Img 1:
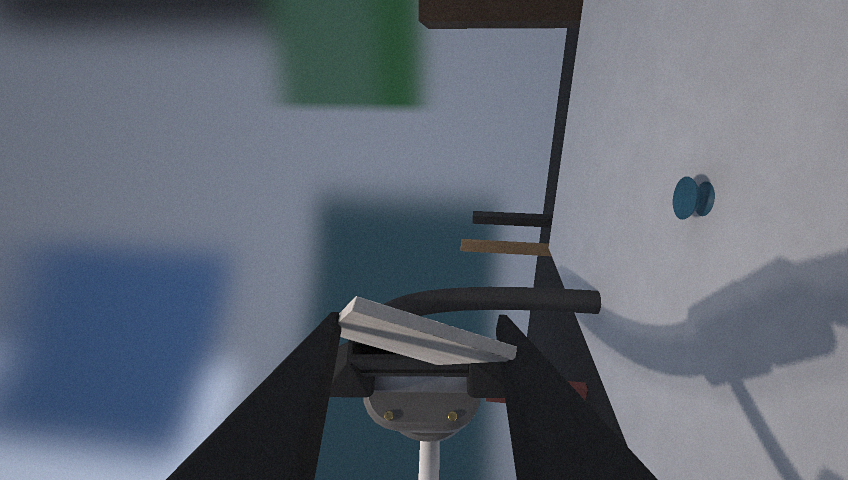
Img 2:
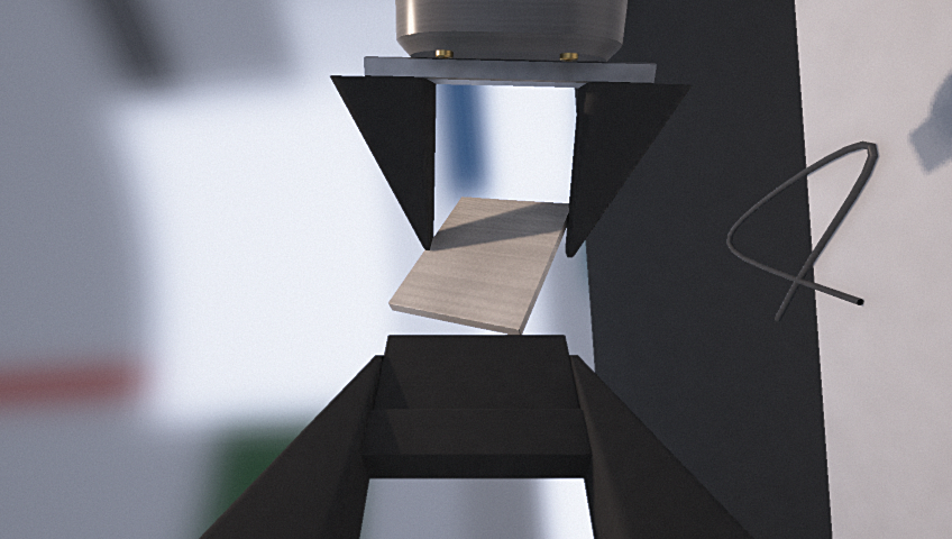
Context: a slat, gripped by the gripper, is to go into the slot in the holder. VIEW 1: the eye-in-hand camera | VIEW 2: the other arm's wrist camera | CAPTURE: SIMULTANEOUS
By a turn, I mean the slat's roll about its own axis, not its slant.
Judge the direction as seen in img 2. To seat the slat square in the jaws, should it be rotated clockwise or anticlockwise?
clockwise
